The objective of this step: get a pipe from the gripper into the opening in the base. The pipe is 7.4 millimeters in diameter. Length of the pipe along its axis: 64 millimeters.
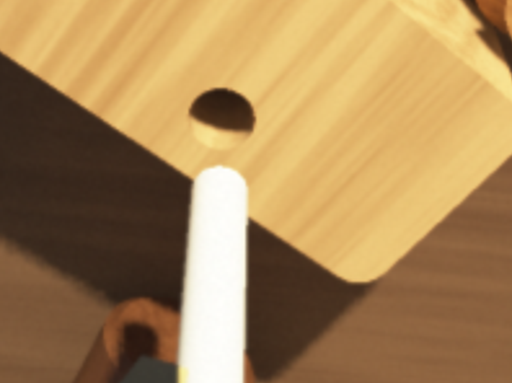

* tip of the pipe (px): [219, 191]
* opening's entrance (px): [221, 119]
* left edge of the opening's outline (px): [187, 116]
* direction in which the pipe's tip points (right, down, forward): [0.00, -0.69, 0.73]
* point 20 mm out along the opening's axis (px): [217, 197]
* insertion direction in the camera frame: [0.00, -0.69, 0.73]
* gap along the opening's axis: 14 mm
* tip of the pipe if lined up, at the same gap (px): [218, 171]
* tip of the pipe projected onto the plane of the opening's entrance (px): [222, 138]
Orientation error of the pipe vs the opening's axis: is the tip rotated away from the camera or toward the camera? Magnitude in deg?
0°
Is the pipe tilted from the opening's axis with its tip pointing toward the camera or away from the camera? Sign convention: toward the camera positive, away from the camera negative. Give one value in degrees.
0
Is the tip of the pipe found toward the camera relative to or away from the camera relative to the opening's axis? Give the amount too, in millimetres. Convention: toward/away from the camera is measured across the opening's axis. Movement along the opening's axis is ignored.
3 mm away
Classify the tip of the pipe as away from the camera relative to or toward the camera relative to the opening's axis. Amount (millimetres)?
3 mm away
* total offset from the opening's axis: 3 mm
